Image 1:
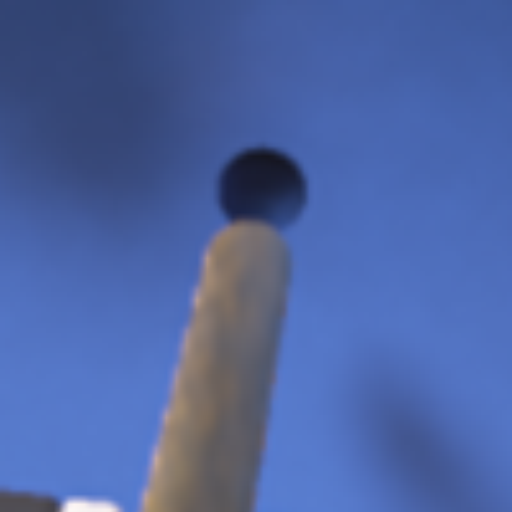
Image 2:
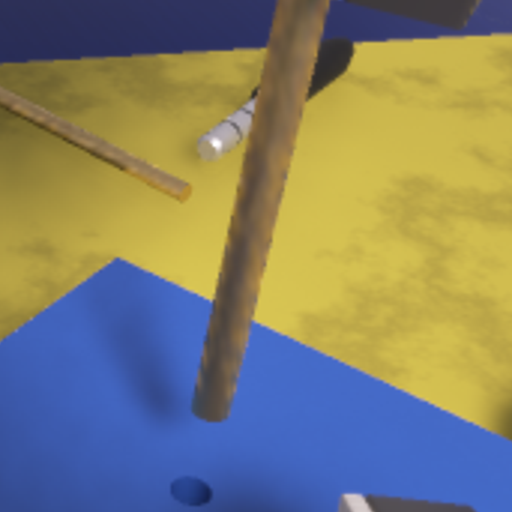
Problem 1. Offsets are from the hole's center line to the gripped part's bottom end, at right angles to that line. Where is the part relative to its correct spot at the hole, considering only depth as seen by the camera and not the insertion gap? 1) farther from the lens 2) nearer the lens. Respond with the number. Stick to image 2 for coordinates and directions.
1
